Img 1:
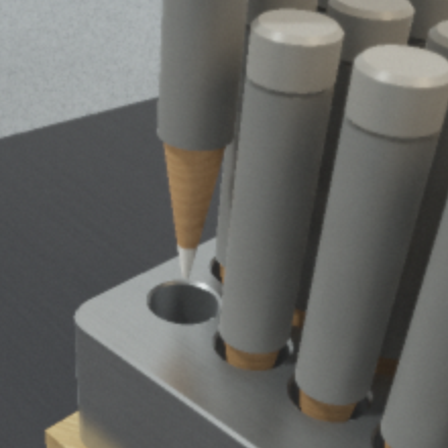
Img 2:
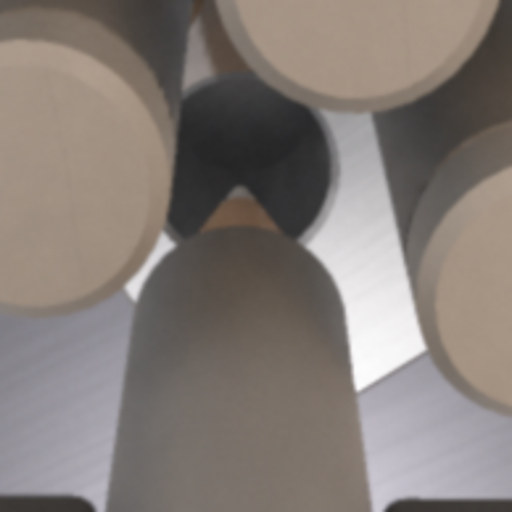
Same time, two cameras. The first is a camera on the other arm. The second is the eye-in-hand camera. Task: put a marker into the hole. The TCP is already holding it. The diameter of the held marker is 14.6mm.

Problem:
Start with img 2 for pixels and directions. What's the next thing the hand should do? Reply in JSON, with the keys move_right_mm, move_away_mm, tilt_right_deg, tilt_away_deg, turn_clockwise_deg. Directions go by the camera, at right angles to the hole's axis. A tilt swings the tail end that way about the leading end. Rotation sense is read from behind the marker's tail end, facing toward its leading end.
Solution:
{"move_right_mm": 0.1, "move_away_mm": 0.0, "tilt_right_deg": 0, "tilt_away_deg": 0, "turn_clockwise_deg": 0}
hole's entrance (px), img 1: (184, 301)
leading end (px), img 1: (185, 276)
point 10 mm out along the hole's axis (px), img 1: (186, 262)
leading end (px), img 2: (240, 195)
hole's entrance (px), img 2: (241, 173)
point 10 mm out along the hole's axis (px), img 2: (240, 207)
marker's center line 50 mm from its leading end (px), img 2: (239, 434)
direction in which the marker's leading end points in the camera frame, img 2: [0.01, -0.50, 0.86]
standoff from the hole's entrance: 7 mm
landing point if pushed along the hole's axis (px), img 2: (240, 173)
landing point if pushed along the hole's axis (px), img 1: (184, 301)
